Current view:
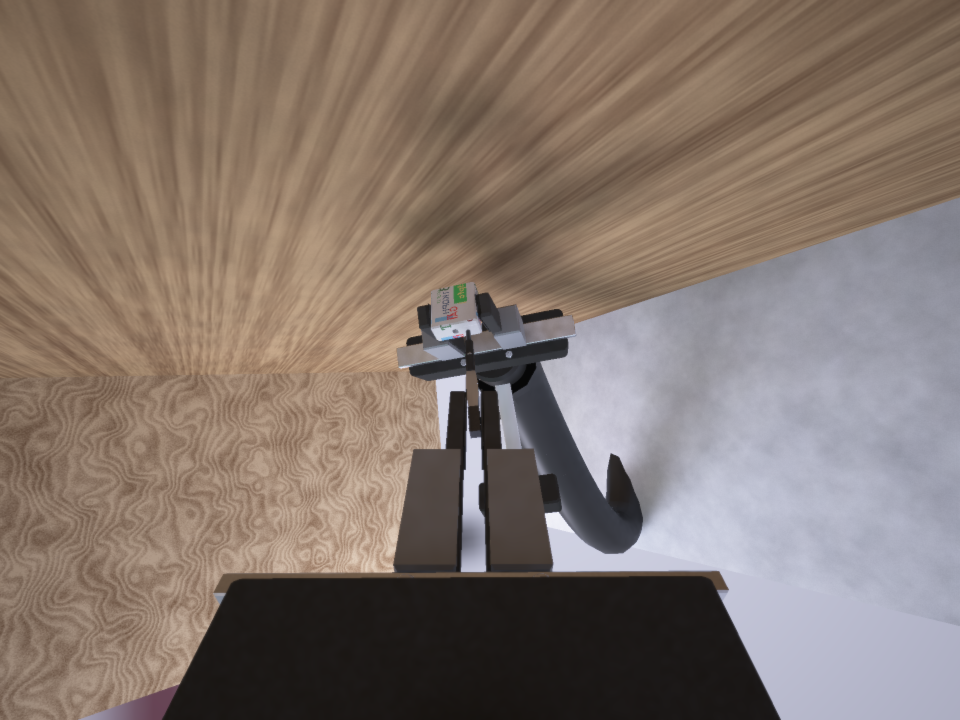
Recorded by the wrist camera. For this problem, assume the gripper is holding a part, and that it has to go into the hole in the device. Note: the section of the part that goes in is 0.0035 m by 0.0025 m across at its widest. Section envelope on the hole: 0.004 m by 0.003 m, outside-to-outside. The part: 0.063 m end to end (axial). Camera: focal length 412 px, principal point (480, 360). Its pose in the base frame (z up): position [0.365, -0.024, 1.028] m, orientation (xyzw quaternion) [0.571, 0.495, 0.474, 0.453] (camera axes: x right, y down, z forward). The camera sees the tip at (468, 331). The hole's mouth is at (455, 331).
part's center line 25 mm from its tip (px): (470, 367)
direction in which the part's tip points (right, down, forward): [-0.07, -0.72, 0.69]
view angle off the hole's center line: 53°
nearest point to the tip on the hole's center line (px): (455, 334)
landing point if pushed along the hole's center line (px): (468, 328)

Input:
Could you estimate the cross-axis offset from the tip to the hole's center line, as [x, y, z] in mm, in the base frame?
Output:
[1.3, -6.8, 0.6]

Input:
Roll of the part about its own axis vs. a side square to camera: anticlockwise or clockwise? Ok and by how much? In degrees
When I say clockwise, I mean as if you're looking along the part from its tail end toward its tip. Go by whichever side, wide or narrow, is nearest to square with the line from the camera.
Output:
Can't tell exactly from this view: somewhere between 21° clockwise and 37° anticlockwise. I'd look again from closer, or from another side.

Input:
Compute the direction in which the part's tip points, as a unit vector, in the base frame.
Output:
[0.58, -0.03, -0.82]

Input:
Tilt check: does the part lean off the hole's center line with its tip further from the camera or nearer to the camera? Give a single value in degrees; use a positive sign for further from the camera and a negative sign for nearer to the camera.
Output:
+11

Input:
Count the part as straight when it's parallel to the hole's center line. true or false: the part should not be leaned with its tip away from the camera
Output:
true

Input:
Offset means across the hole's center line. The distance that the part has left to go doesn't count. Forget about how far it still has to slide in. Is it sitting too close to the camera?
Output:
Yes

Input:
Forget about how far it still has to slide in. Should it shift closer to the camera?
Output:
No

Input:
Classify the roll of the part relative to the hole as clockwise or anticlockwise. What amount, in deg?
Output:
Hard to tell from this view: probably between 45° clockwise and 13° anticlockwise. A closer look or another angle would help.

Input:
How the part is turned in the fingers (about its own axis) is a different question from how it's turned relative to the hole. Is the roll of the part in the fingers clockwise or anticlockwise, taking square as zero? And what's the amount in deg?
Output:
Unclear from this view: somewhere between 14° clockwise and 44° anticlockwise. I'd look again from closer, or from another side.

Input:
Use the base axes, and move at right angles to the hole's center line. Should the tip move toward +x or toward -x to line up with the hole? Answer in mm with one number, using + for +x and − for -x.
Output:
+1
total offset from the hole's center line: 7 mm
